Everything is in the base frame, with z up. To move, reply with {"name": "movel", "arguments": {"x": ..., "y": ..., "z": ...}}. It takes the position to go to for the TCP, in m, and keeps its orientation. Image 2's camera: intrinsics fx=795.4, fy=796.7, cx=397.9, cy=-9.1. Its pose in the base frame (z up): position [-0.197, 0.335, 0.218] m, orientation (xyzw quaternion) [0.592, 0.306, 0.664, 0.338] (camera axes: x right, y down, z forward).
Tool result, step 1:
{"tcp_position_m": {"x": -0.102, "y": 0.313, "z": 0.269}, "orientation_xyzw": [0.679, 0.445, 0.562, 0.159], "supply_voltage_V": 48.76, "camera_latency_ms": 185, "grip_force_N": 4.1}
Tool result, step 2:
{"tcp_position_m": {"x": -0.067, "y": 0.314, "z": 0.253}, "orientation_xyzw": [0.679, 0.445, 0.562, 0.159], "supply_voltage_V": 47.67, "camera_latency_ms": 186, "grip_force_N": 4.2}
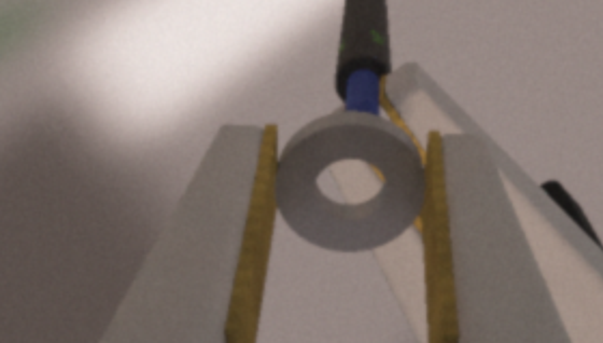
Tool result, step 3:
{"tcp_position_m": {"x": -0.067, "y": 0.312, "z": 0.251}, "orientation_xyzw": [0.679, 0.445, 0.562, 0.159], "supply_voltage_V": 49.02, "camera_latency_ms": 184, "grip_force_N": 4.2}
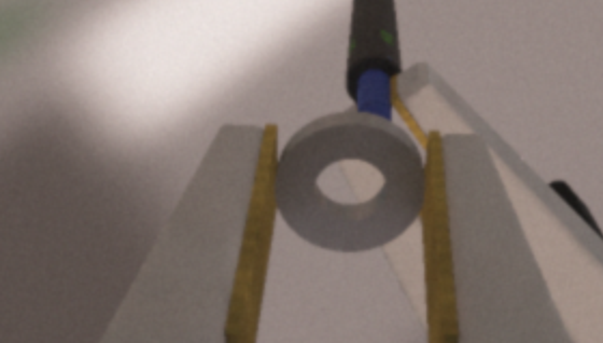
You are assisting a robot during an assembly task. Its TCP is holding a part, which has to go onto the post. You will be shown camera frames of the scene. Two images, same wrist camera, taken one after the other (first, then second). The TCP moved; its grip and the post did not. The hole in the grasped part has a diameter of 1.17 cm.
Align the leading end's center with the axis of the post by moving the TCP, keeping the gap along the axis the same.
{"name": "movel", "arguments": {"x": -0.067, "y": 0.314, "z": 0.255}}
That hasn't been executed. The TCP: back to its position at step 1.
{"name": "movel", "arguments": {"x": -0.102, "y": 0.313, "z": 0.269}}
